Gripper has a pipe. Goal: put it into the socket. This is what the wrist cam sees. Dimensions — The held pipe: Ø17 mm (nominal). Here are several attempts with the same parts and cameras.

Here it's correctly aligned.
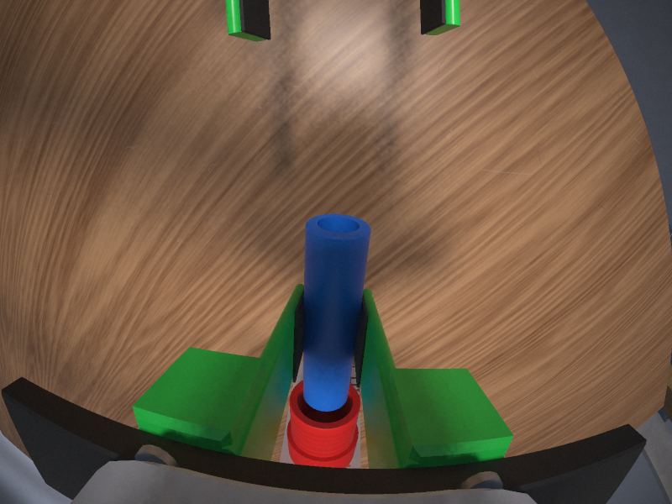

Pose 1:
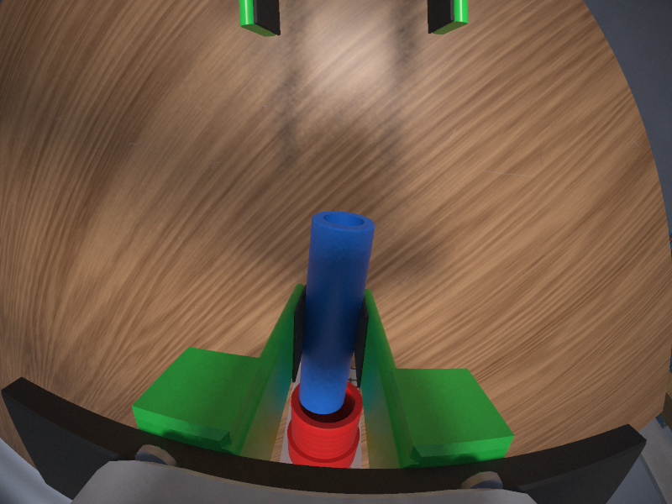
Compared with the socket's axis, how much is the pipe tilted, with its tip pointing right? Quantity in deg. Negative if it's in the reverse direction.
-2
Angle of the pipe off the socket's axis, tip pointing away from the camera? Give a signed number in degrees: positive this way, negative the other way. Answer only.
-3
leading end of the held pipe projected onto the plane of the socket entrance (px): (321, 402)

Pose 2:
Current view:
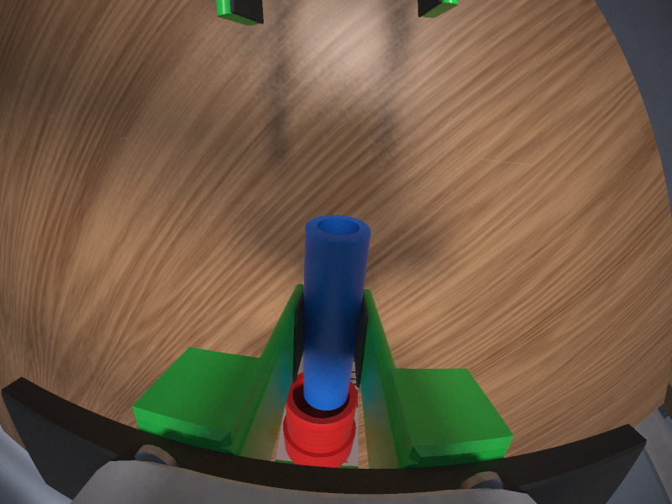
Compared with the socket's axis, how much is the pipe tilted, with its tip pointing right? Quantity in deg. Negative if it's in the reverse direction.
0
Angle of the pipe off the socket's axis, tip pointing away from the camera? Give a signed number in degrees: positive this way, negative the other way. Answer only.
0
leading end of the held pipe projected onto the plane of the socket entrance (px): (325, 392)

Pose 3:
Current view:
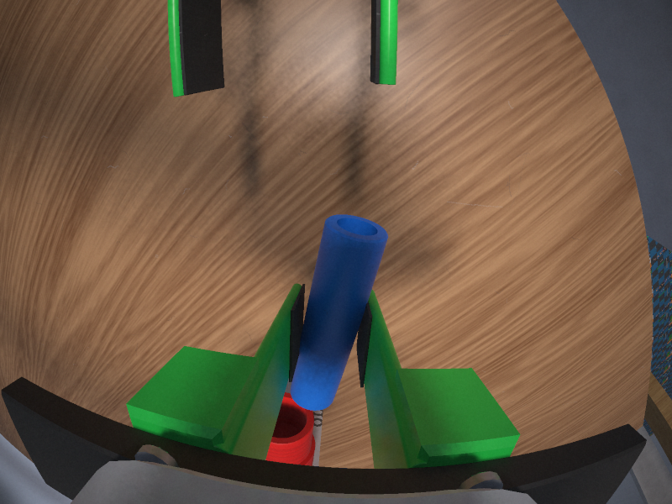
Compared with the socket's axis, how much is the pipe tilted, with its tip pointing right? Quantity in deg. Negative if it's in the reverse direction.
-6
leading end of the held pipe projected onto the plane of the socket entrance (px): (309, 419)

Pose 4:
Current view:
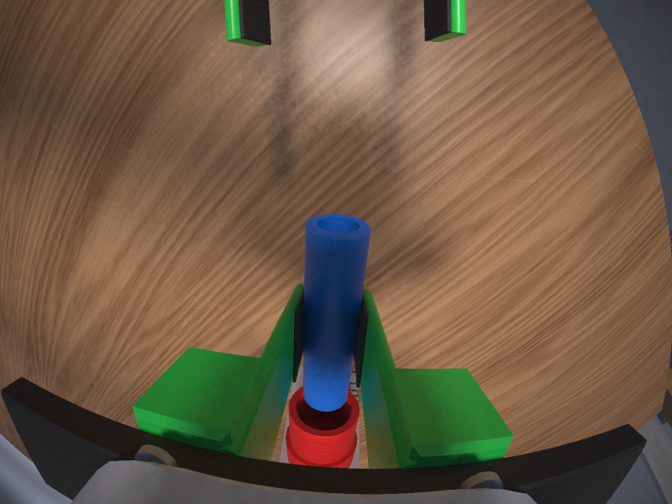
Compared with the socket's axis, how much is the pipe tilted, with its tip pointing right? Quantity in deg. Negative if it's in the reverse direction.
0
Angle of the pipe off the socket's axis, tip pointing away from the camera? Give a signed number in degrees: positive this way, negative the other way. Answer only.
0
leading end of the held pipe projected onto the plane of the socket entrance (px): (324, 403)

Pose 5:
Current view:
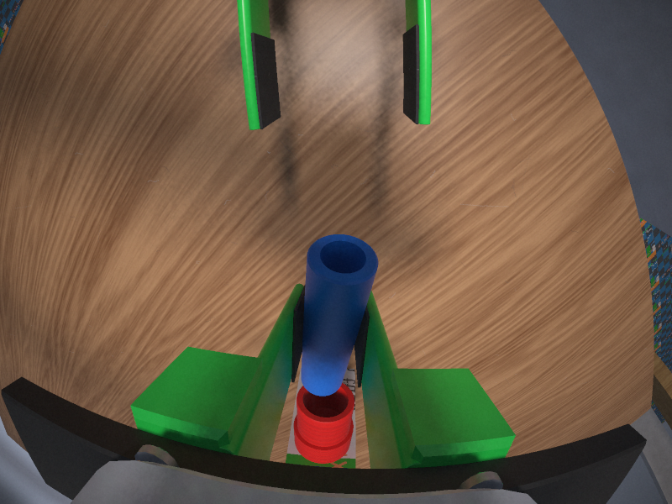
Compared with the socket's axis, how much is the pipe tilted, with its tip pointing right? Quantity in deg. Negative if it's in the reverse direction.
-3
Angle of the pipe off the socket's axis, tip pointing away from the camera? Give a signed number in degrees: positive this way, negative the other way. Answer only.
17
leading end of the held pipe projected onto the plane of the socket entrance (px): (319, 411)

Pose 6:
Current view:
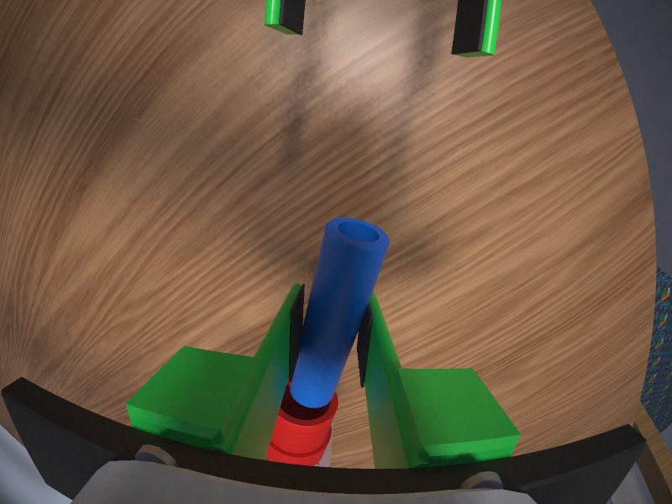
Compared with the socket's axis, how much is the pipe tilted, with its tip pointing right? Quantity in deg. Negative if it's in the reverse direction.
-1
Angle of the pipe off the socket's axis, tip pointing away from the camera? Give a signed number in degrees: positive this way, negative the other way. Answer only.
2
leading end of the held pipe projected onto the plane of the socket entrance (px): (309, 397)

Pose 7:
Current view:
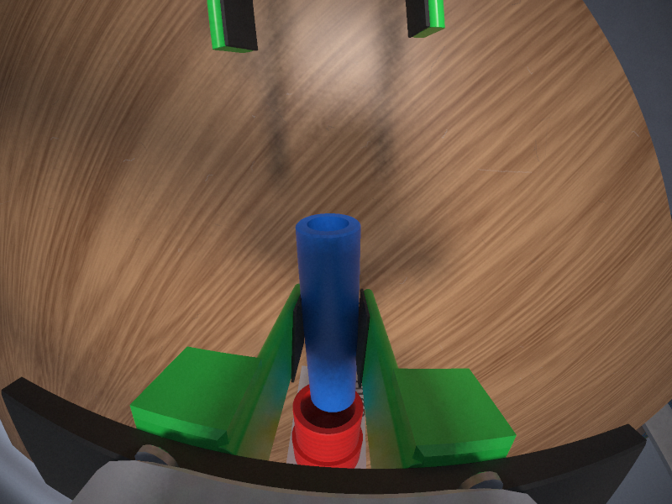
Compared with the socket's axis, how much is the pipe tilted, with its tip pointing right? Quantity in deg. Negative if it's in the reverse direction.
2
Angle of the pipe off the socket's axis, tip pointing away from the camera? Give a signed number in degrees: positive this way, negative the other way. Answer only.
0
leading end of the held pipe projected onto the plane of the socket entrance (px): (332, 404)
